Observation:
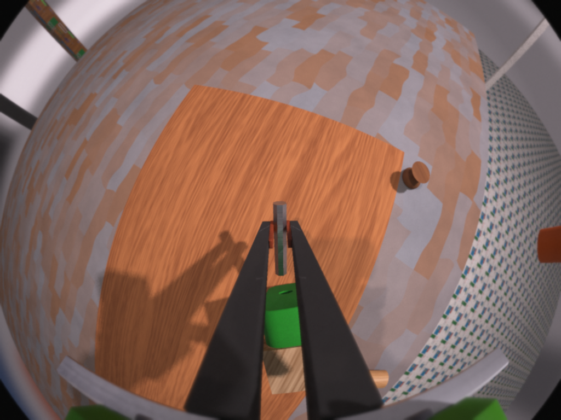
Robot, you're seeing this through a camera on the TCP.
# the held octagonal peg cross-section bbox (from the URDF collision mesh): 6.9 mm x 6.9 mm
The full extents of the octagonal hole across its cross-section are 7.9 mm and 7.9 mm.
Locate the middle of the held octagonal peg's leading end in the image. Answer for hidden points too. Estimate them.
(280, 272)
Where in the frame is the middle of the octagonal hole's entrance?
(285, 292)
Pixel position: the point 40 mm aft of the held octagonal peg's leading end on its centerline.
(279, 210)
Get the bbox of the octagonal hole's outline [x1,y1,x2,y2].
[279, 290, 292, 293]
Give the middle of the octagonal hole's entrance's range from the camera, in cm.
12.7 cm
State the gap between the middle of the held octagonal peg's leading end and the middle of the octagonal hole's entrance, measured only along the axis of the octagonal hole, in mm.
12.6 mm
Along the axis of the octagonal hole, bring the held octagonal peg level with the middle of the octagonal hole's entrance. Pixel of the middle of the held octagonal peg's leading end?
(284, 292)
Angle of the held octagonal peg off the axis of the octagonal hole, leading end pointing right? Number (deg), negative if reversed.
-7.0
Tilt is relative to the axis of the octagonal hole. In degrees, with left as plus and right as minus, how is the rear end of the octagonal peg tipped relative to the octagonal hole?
-7.0°
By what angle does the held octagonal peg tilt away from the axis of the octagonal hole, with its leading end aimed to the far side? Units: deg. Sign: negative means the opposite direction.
30.3
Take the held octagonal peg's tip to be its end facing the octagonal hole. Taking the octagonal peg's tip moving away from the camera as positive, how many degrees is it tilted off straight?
30.3°
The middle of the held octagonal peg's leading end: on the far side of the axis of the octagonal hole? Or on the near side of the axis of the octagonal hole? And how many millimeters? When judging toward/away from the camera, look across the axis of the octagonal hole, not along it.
Unclear from this view: somewhere between 7.0 mm to the near side and 5.0 mm to the far side. A closer look or another angle would help.
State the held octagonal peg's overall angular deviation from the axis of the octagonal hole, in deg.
31.1°
